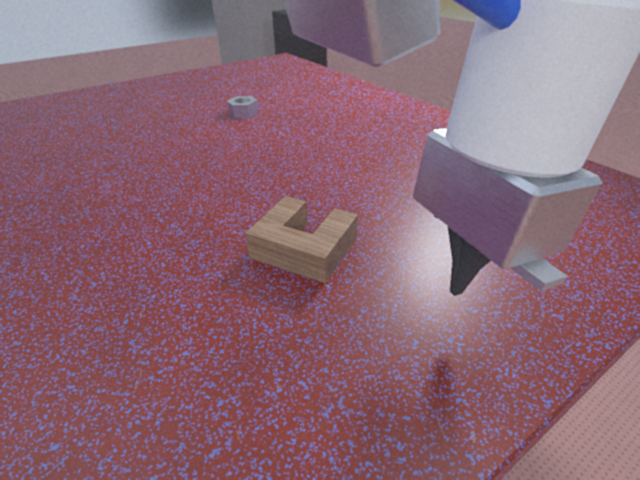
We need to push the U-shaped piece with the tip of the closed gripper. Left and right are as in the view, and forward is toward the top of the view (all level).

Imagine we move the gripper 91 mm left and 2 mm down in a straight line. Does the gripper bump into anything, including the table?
No.
